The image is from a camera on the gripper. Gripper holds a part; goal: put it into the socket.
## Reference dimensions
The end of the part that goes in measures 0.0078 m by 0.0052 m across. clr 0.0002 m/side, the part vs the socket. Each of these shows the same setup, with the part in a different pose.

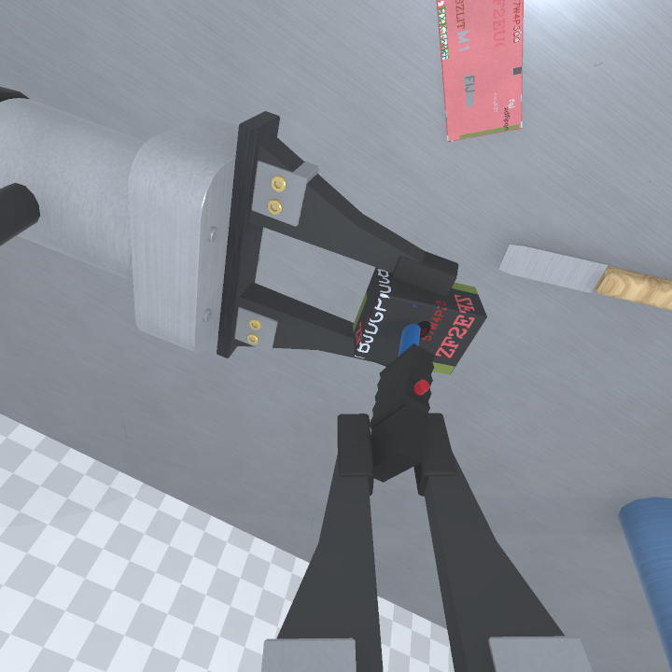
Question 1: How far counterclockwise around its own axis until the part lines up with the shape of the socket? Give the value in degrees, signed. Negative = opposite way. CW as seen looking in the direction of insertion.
13
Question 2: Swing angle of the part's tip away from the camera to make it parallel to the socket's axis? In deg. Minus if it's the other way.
3
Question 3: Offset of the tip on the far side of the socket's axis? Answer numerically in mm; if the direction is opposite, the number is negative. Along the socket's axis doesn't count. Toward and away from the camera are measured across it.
-2.7
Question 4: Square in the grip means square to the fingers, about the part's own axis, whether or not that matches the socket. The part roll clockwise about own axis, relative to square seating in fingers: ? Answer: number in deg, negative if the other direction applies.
28
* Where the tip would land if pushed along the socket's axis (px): [410, 326]

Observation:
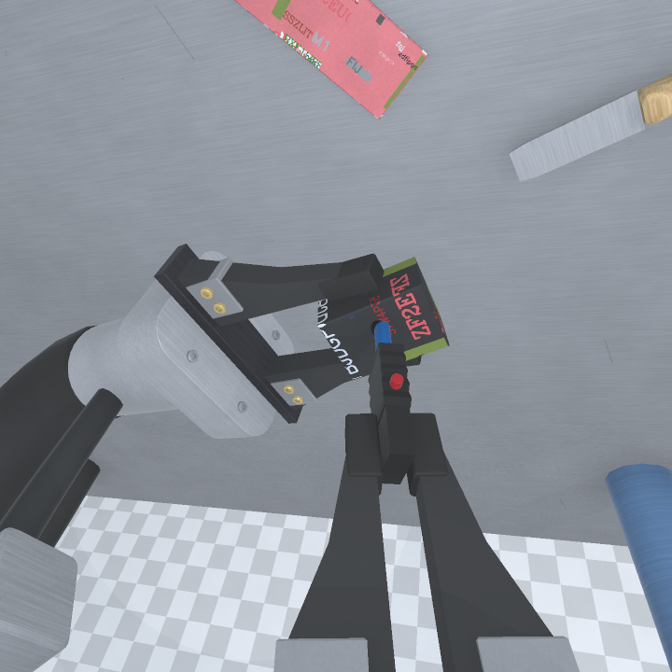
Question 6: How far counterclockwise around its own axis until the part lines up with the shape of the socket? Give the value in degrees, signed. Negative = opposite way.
33
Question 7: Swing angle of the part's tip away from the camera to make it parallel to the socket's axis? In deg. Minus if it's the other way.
8
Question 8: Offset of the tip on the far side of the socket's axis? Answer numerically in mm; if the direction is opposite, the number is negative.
-1.5
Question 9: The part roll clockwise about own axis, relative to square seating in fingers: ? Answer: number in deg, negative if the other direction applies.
6
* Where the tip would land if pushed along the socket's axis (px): [381, 326]

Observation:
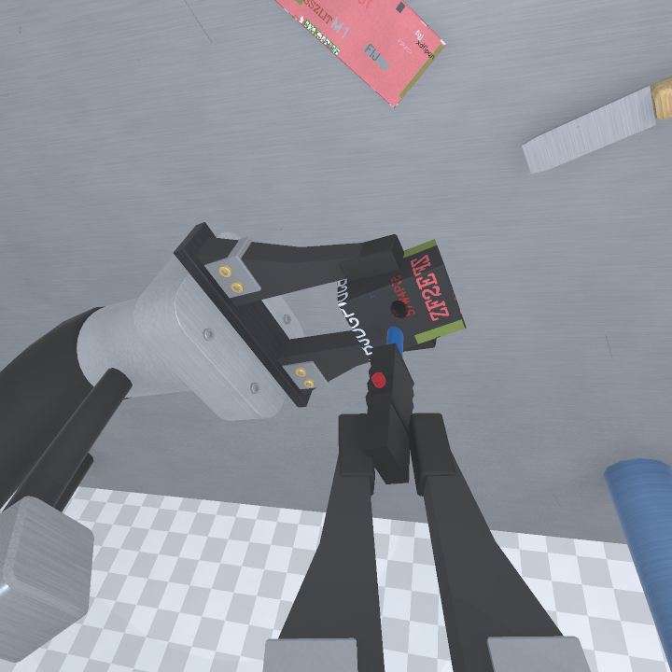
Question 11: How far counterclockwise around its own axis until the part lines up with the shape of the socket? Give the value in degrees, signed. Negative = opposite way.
1
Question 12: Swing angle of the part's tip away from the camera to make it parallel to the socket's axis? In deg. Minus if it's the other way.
2
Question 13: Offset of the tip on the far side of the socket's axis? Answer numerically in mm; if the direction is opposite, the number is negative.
4.5
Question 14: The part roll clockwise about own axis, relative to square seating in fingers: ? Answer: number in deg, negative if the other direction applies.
-23
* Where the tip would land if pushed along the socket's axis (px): [393, 321]

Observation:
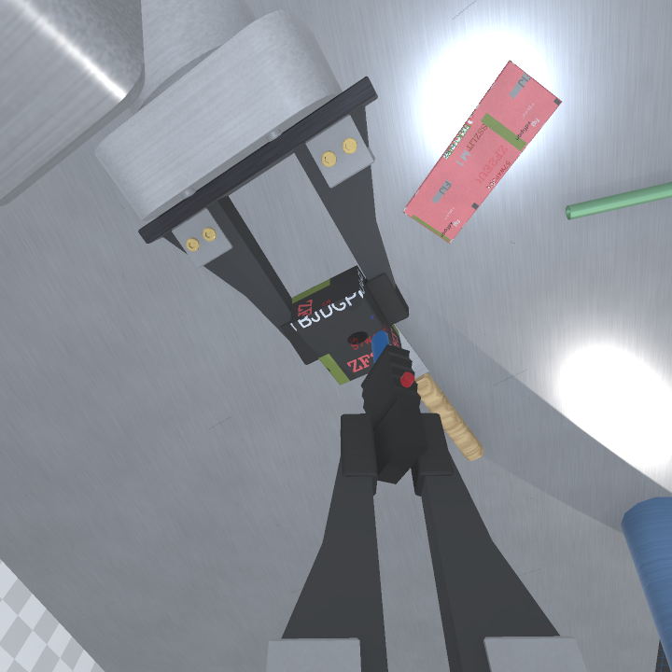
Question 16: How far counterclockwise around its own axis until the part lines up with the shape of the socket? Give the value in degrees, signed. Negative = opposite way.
-38
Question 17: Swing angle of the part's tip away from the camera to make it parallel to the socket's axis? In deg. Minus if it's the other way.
1
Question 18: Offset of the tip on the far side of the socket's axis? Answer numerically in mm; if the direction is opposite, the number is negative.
-8.2
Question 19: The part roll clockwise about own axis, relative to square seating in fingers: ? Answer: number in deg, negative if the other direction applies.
23
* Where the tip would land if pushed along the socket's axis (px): [376, 318]

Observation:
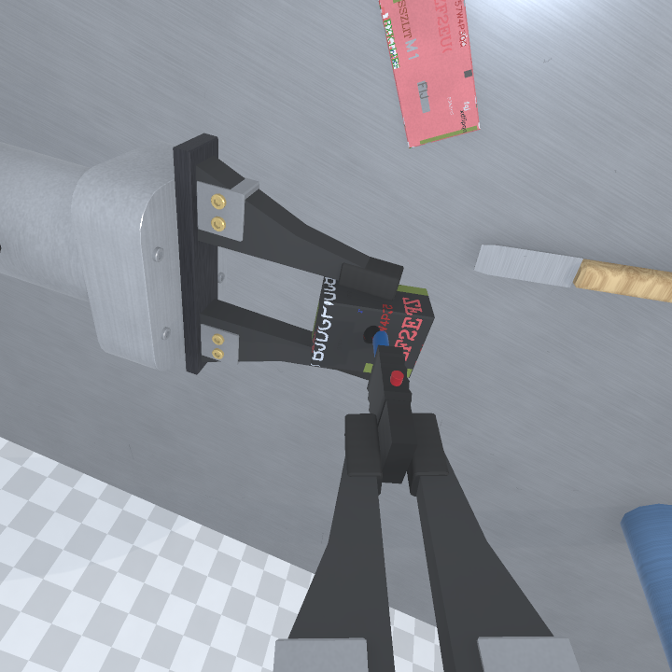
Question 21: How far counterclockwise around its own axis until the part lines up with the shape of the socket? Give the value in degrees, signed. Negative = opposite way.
-3
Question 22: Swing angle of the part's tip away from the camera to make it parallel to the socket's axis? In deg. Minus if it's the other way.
0
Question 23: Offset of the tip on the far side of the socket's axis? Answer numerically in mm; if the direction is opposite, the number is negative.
2.0
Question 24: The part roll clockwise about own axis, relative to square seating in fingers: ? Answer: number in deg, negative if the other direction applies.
8
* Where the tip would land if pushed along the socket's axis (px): [380, 338]

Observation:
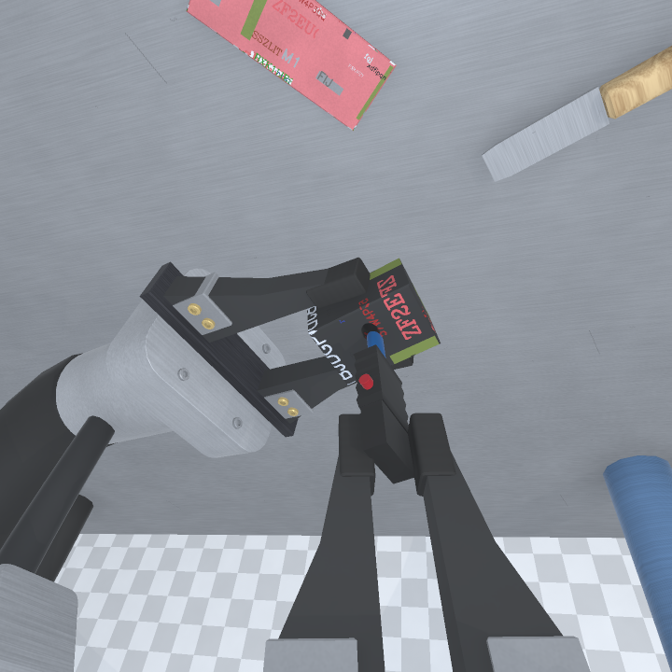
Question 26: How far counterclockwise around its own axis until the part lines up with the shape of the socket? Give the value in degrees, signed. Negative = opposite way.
-1
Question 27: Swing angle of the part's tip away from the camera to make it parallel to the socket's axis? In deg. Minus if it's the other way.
1
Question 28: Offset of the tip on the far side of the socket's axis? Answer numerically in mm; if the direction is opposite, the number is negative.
3.0
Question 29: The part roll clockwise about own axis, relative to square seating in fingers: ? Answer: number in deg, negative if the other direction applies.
-30
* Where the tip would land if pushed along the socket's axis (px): [374, 338]

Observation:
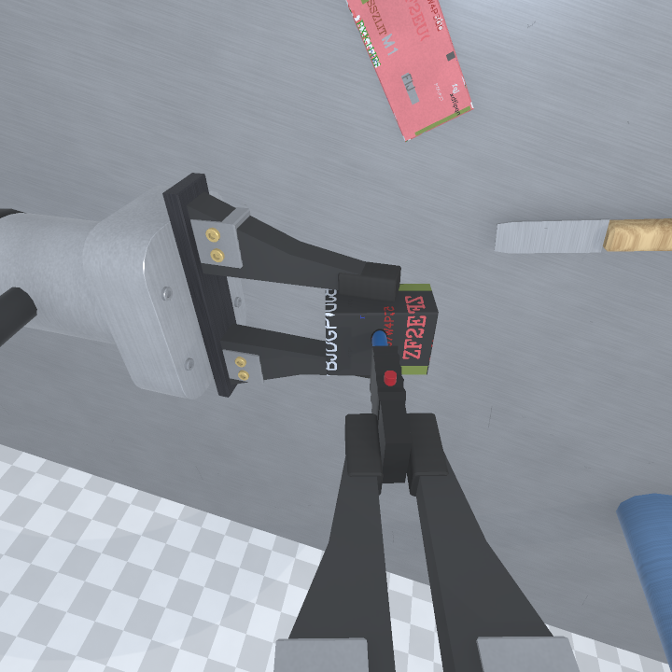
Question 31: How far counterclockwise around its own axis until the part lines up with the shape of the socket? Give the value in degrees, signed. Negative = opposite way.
0
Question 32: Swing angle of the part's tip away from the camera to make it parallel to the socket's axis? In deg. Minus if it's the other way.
0
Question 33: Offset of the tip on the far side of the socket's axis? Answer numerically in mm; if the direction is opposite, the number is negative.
0.0
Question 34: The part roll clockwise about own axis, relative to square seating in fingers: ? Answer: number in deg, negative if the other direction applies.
0
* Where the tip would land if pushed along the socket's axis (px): [379, 338]
